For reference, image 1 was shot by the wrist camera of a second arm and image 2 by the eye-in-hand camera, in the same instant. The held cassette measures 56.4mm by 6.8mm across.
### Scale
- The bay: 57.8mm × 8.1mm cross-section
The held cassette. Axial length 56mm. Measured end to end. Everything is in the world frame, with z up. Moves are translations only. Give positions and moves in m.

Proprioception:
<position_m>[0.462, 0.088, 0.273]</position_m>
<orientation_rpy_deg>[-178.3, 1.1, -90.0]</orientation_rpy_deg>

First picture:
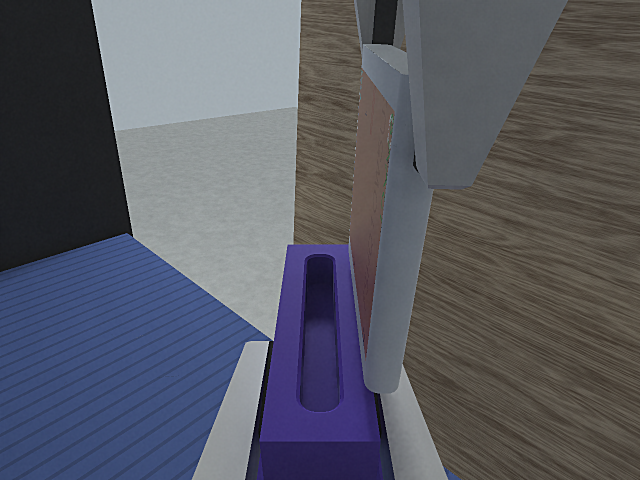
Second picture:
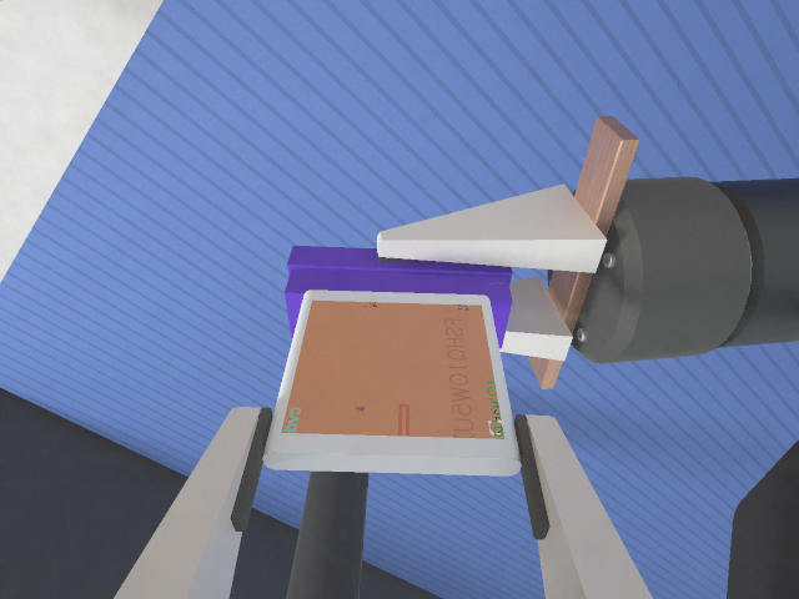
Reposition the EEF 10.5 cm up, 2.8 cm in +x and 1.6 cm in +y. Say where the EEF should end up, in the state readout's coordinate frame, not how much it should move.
[0.490, 0.104, 0.378]
